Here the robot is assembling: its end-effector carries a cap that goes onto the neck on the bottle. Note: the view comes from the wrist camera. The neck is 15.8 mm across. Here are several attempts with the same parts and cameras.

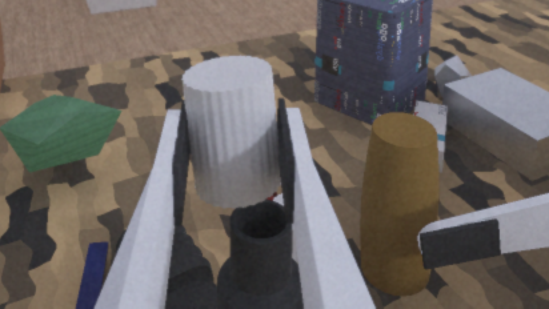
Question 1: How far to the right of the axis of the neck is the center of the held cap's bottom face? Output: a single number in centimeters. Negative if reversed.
-0.6
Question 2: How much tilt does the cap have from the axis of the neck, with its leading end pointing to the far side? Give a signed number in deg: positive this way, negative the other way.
-5
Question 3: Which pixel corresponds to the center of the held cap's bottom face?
(238, 181)
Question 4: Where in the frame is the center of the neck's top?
(261, 219)
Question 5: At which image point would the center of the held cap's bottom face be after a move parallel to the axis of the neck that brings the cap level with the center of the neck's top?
(238, 219)

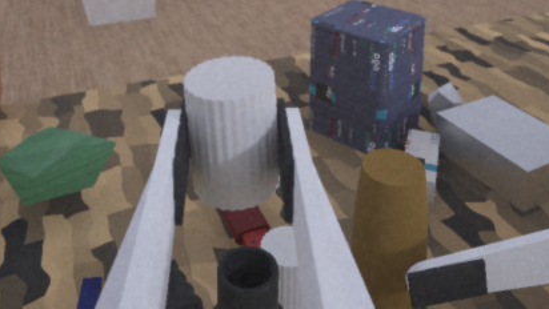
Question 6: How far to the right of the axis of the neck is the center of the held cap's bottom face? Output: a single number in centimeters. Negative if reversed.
-0.3
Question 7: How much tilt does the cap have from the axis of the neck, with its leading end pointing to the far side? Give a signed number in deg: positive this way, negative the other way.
2
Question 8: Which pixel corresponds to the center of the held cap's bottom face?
(236, 179)
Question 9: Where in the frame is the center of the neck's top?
(248, 267)
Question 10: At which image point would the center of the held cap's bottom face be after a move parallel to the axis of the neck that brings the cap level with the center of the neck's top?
(237, 266)

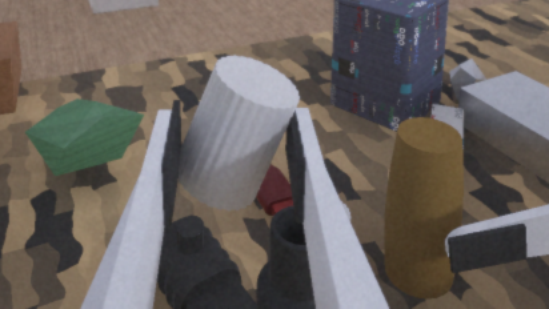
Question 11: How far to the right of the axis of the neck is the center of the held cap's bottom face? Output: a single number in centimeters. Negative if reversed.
-2.2
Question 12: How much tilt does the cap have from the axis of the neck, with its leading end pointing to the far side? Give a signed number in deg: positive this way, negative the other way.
-1
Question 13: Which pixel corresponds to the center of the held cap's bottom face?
(215, 177)
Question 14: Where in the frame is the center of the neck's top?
(301, 225)
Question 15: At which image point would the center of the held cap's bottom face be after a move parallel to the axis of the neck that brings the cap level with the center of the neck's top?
(216, 228)

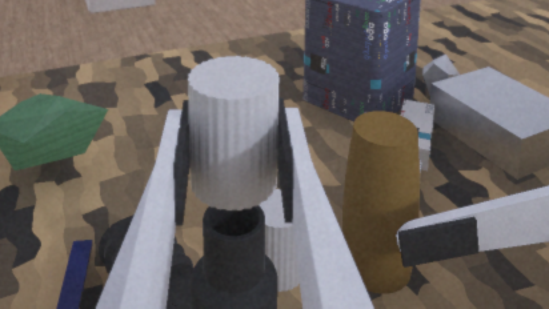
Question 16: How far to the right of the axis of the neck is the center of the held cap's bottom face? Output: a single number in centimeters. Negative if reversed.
0.0
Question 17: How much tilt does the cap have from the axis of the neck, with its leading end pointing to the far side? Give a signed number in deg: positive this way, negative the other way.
0
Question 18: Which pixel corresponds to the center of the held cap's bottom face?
(233, 180)
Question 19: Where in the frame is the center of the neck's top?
(234, 217)
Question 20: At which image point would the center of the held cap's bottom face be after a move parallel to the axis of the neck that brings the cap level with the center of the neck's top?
(234, 217)

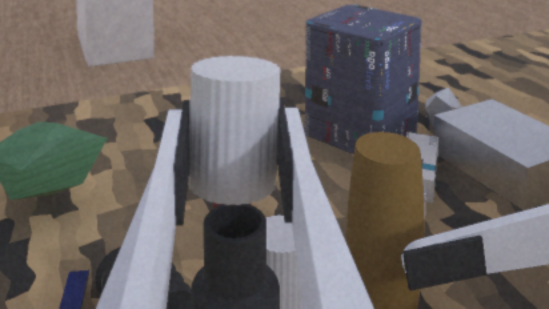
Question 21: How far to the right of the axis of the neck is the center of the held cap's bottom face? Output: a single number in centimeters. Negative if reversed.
-0.1
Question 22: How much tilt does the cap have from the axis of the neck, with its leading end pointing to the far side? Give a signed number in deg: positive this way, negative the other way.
-5
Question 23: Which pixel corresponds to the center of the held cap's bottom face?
(232, 182)
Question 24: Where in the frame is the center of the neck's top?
(235, 220)
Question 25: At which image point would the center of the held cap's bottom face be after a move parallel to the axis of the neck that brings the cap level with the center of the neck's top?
(232, 225)

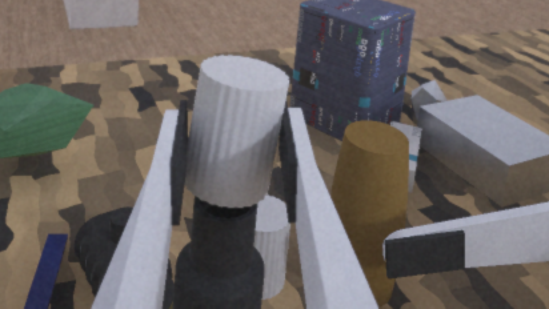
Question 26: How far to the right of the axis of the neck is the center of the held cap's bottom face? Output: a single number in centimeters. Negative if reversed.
-0.1
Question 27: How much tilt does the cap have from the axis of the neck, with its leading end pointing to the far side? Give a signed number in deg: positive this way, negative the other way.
-3
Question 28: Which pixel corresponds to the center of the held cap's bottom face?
(225, 181)
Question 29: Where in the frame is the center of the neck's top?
(225, 200)
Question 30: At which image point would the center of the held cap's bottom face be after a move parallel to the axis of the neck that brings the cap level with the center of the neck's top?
(223, 200)

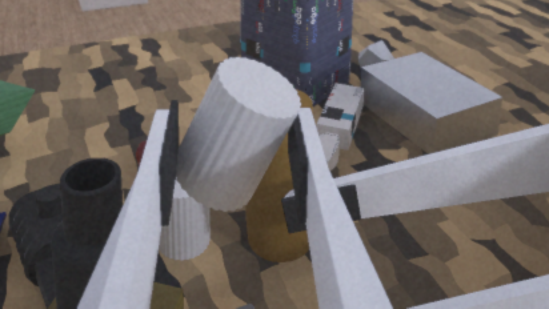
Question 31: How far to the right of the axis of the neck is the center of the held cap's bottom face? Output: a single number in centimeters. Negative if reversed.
3.1
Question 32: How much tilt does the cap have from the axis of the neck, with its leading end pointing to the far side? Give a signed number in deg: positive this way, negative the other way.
10
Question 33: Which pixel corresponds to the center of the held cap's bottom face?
(213, 175)
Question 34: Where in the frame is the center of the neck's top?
(90, 174)
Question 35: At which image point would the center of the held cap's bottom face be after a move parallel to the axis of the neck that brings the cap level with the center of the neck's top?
(213, 197)

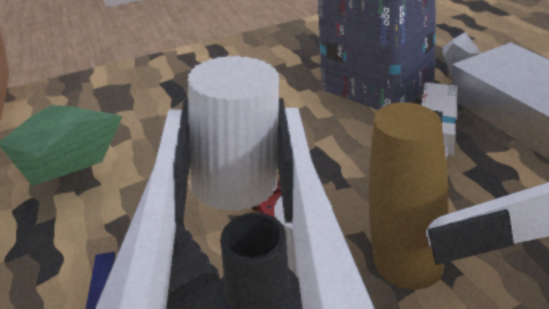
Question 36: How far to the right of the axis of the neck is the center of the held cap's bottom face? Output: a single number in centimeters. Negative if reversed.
-0.3
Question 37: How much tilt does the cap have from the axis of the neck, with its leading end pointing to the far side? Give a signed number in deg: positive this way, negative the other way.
-1
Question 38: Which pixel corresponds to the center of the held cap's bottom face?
(233, 180)
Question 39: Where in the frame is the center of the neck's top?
(253, 235)
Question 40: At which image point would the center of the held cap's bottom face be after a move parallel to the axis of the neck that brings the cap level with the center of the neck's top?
(236, 212)
